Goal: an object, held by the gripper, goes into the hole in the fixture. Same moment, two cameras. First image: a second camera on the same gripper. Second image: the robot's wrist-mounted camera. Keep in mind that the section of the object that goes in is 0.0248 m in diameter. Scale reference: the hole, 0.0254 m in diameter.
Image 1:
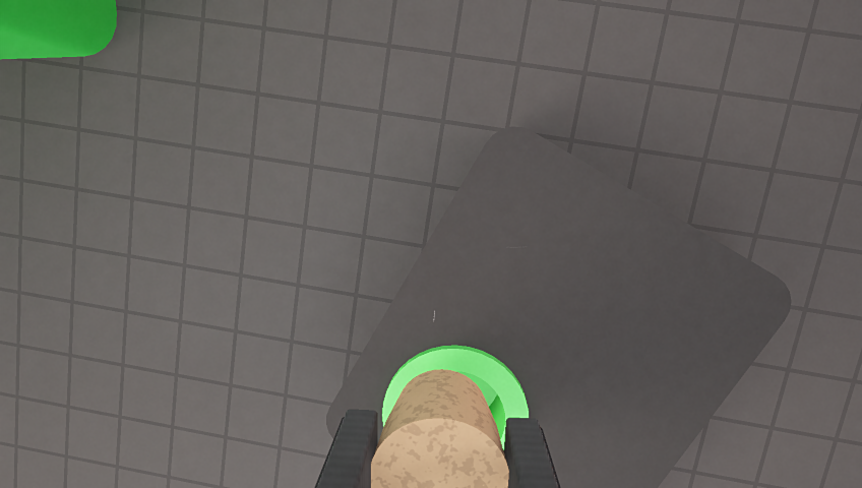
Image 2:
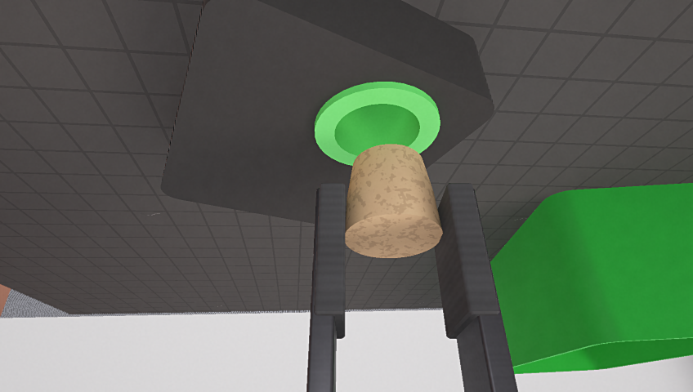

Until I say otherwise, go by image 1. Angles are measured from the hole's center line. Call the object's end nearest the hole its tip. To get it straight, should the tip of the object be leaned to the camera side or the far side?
Lean it 4° to the far side.
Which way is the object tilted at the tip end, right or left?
Left
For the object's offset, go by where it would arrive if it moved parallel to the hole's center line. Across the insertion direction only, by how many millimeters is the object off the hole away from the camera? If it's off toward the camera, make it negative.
-6 mm
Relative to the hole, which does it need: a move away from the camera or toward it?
away
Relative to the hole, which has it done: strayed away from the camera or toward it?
toward
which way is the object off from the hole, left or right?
left
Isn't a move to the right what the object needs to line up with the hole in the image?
Yes
